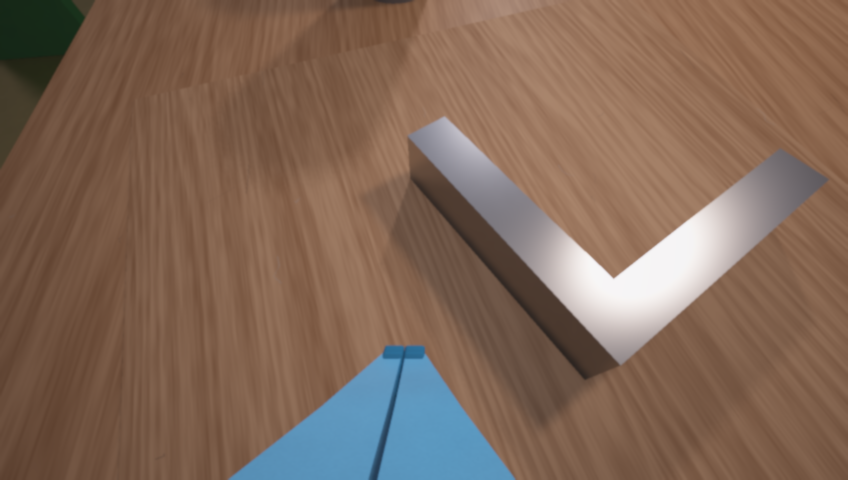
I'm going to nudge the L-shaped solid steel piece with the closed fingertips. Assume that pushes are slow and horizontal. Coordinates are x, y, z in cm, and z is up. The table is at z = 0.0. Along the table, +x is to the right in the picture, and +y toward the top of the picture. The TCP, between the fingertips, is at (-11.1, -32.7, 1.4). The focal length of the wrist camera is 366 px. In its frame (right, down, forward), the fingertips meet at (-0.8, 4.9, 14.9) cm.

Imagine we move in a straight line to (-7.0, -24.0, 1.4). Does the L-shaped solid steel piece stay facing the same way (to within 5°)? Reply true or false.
false
